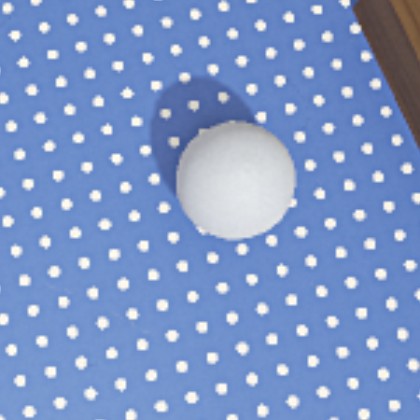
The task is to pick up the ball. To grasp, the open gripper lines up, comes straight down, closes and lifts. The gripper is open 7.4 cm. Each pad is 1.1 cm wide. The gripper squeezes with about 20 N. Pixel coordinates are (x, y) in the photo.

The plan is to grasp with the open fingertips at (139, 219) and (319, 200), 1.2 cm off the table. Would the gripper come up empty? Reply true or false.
false
